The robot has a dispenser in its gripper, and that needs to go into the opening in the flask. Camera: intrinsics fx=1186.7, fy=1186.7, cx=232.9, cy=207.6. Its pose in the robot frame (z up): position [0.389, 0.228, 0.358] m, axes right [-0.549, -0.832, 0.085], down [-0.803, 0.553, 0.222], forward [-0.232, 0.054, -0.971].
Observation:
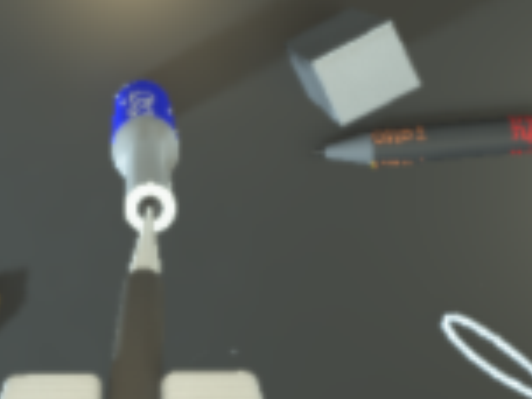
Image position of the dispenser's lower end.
[149, 211]

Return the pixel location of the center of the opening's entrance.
[150, 208]

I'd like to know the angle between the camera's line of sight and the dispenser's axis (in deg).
12.3

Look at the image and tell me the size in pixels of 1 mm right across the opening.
4.9

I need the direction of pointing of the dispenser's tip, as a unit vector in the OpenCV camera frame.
[-0.05, -0.21, 0.98]

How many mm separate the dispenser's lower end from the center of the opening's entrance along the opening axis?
Can't tell exactly when looking along the axis: probably 4 to 29 mm. A side view would settle it.

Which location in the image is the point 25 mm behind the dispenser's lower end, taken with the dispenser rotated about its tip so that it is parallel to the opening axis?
[152, 243]

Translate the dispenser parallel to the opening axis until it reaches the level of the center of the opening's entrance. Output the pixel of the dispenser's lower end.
[148, 197]

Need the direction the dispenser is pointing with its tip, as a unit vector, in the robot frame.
[-0.03, -0.02, -1.00]

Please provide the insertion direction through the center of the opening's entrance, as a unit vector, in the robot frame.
[0.00, 0.00, -1.00]

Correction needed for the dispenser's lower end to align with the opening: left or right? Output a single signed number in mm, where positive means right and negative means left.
0.3

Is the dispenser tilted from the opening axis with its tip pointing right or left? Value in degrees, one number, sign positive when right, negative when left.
1.9

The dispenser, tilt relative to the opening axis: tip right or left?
right

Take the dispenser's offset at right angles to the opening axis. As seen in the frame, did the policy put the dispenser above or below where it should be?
Above

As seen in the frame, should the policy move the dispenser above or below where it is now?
Below

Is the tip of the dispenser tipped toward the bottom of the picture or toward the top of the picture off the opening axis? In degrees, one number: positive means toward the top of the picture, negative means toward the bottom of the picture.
-0.8

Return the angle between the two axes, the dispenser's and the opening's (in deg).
2.0
